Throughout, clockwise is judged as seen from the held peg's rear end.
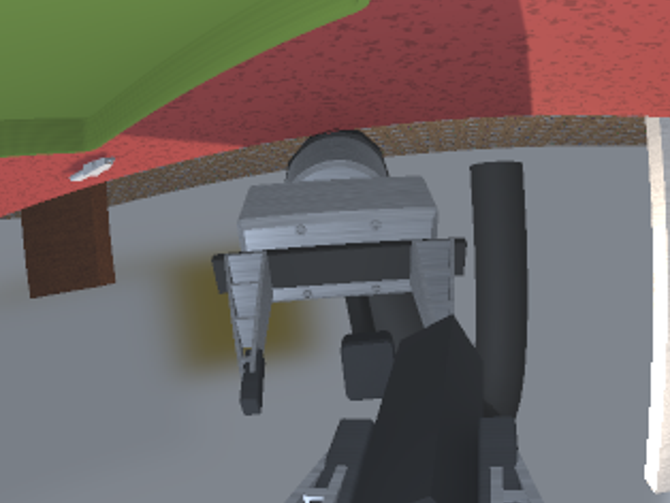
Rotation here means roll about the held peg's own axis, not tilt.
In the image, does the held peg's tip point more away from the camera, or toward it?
away
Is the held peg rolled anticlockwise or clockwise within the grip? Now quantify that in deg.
anticlockwise, 27°
